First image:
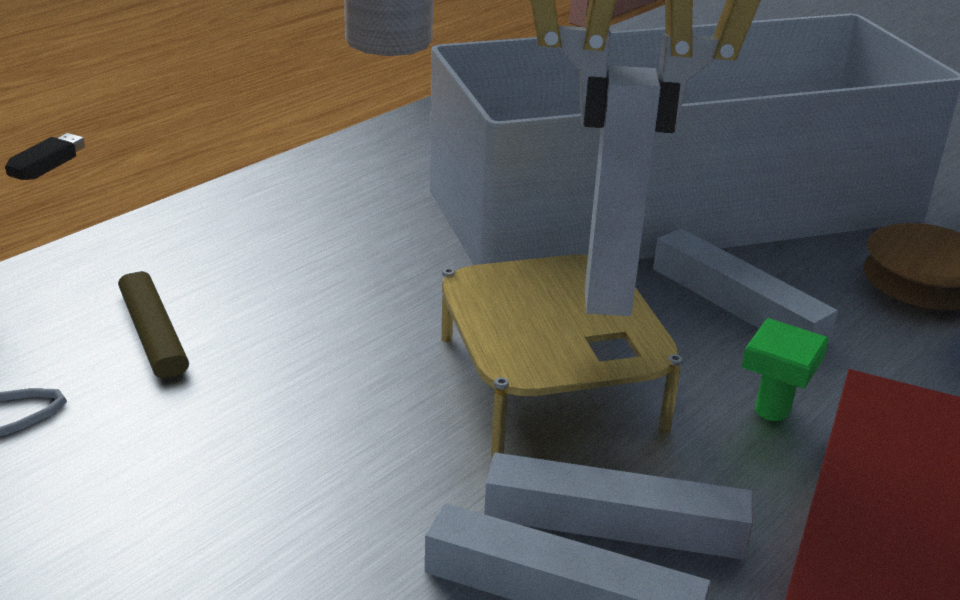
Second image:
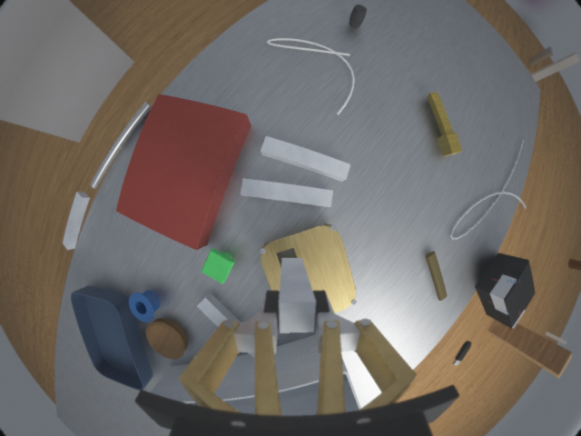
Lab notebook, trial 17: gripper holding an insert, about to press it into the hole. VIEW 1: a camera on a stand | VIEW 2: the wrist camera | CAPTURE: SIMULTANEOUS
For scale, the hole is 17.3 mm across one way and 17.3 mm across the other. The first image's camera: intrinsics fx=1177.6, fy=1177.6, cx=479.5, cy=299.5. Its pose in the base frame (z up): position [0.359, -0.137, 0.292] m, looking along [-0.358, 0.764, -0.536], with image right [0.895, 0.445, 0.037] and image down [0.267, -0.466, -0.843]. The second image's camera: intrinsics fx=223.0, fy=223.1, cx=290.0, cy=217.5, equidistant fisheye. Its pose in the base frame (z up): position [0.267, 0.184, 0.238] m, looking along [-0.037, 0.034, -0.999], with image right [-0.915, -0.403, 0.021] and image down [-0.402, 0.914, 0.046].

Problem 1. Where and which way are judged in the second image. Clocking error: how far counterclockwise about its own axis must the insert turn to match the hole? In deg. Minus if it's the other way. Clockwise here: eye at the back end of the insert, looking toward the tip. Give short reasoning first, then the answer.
Across its tip, its midline runs from (282, 267) to (301, 267)
Matched to the hole, that would run from (282, 270) to (301, 264)
So it's rolled about 18° clockwise
So: 18

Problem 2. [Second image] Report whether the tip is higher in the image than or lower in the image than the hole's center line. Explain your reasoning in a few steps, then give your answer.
Tip at (291, 267), hole at (287, 259)
Gap along the axis ≈ 17.5 mm
Pushed straight in, it lands at (291, 262)
Its miss has a component of 3.4 px down in the image
Scale that way ≈ 1.03 px/mm
Offset = 3.4 / 1.03 = 3.3 mm
So: Lower

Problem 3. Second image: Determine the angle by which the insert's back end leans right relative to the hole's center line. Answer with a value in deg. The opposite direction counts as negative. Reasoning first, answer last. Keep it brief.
Tip at (291, 267)
50 mm back along its center line: (294, 287)
If it were straight, that would be at (294, 287)
The difference has a component of 0.0 px left
At about 1.55 px/mm, that's 0.0 / 1.55 = 0.0 mm
Its back end leans asin(0.0 / 50) = 0° that way
So: 0

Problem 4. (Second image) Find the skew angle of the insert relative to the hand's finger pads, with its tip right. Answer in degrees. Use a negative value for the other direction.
-1

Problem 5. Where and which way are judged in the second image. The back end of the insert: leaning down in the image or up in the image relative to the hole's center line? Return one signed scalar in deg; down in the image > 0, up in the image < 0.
0
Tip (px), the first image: (607, 303)
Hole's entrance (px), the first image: (612, 346)
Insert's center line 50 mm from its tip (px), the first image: (620, 186)
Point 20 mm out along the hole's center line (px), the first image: (617, 303)
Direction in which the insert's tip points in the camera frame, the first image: [-0.04, 0.84, 0.54]
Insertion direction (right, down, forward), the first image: [-0.04, 0.84, 0.54]
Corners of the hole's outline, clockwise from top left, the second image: (276, 253), (293, 247), (299, 264), (281, 270)
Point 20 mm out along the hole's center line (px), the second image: (288, 264)
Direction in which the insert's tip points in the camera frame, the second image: [-0.02, -0.05, 1.00]
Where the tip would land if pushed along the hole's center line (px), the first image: (603, 341)

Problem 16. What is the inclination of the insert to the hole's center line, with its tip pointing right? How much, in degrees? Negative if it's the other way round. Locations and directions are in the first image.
0

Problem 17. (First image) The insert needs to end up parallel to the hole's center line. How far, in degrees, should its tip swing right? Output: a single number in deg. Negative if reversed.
0

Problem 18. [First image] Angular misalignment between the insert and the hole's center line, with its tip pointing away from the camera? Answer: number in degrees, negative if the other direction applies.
0
